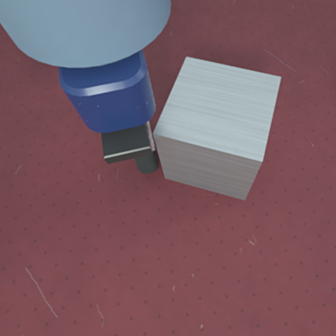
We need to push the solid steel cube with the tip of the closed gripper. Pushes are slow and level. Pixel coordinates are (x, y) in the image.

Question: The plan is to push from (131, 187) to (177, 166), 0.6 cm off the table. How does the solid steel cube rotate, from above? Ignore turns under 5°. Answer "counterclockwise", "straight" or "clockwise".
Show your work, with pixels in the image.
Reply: In the image, it goes mostly right.
The center of mass is at (217, 132). Projected to the push's height, it's at (215, 150).
The push's line passes through the center of mass.
Pushing right, through the center of mass, slides it with almost no turn.
Answer: straight
